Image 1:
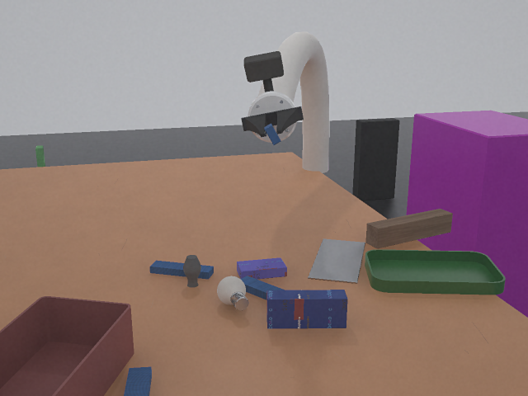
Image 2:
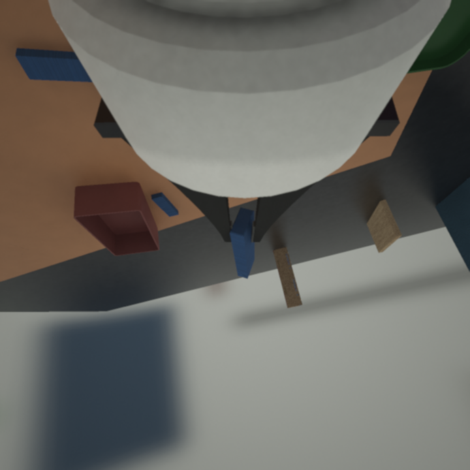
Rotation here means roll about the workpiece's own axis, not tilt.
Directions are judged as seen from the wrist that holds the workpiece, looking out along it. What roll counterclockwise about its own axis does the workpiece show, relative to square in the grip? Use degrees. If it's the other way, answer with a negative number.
-19
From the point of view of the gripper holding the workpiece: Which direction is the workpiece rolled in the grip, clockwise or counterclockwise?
clockwise
